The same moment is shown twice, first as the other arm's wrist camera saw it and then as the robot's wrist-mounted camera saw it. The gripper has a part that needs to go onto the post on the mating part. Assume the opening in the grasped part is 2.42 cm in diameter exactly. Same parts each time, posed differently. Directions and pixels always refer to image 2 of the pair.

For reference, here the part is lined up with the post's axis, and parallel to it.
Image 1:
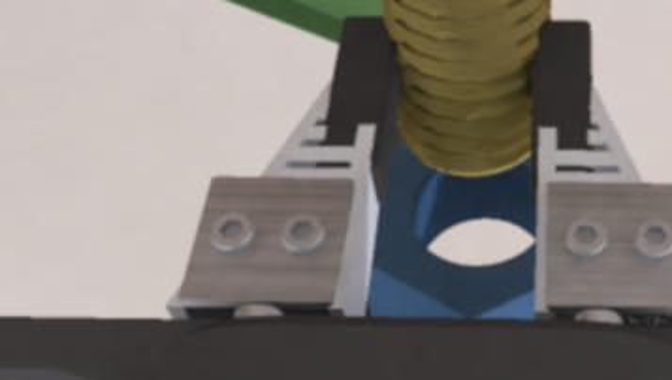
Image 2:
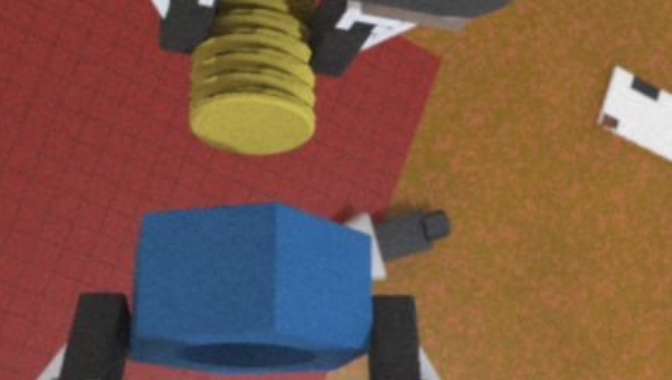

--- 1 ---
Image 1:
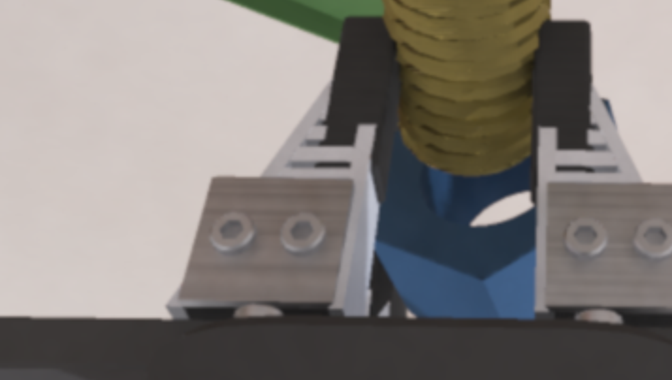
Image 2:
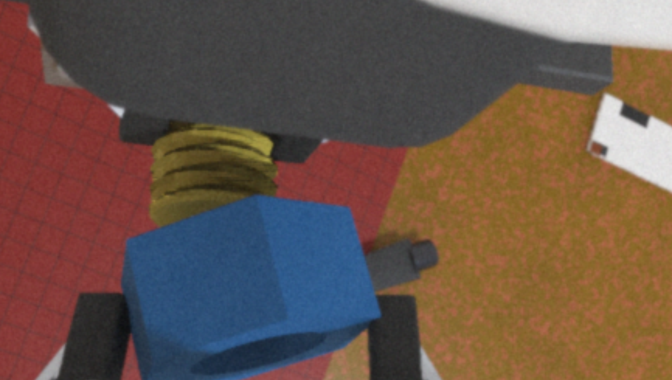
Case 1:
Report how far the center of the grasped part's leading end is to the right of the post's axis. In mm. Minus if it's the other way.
3.5
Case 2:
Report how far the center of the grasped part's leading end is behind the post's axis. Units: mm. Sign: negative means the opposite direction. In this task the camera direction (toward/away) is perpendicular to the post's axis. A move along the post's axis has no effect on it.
-3.8
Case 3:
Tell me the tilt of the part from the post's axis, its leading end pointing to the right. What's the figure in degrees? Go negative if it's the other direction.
-15
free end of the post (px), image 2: [213, 221]
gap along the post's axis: 5.7 mm

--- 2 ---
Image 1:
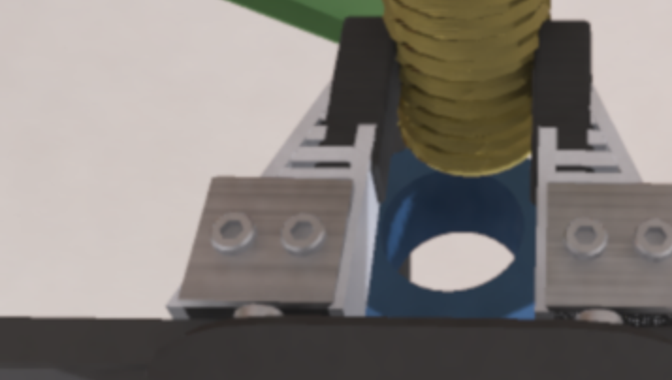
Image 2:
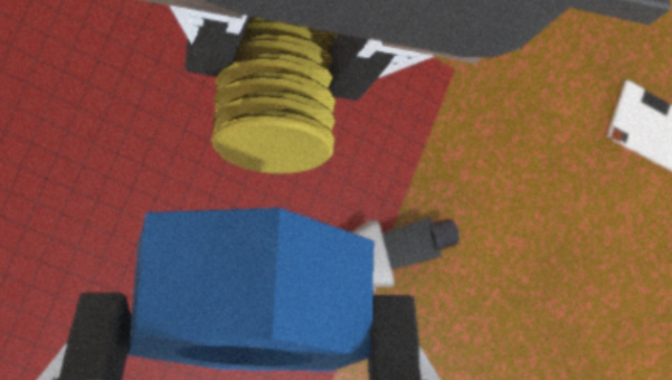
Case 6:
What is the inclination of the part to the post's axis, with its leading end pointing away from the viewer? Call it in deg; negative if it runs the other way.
-2
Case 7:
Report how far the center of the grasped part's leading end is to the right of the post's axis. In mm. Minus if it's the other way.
-3.1
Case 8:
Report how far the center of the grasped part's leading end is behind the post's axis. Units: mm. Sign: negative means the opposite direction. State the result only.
-6.1
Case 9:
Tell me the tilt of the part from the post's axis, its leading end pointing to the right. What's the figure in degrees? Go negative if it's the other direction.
1
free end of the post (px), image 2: [273, 150]
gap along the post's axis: 20.7 mm

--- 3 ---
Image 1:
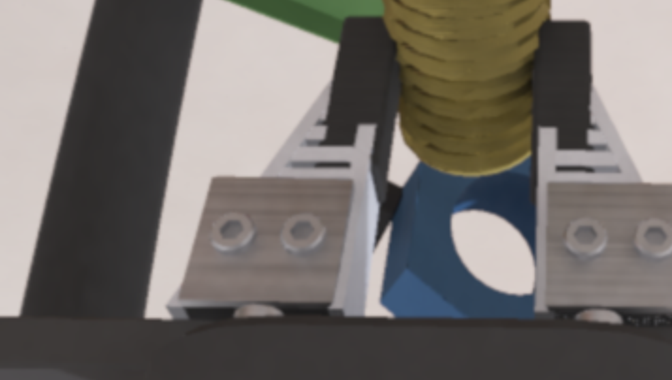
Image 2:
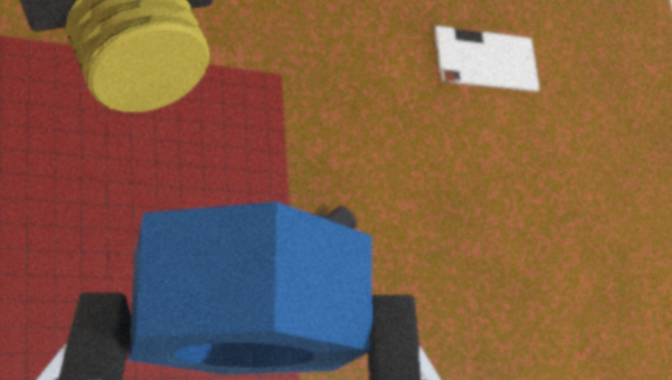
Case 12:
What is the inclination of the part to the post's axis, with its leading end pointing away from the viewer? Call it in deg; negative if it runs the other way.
-5
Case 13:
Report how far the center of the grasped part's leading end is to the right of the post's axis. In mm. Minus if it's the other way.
3.7
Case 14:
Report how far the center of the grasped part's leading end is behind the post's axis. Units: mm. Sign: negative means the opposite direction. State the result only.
6.6
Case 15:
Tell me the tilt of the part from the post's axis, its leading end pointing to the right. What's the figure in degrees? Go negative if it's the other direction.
24
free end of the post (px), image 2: [151, 73]
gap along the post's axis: 36.1 mm

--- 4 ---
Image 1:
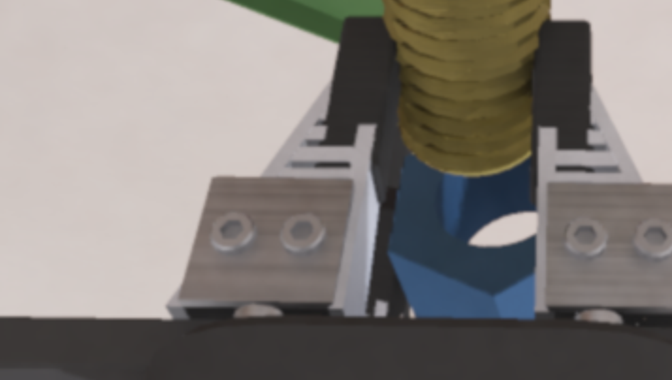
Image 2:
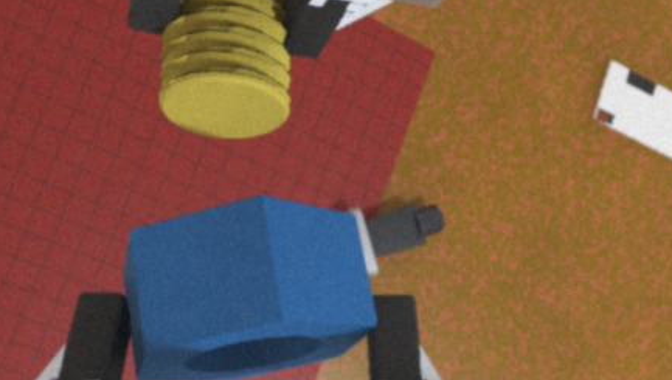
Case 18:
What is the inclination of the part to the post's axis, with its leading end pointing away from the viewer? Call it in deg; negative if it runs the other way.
2
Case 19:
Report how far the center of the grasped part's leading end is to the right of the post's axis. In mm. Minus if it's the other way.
2.8
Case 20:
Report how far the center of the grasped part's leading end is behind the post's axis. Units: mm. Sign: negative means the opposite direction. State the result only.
4.7
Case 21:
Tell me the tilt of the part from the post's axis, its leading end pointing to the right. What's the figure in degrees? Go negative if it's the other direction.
-10
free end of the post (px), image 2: [224, 112]
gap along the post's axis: 23.3 mm
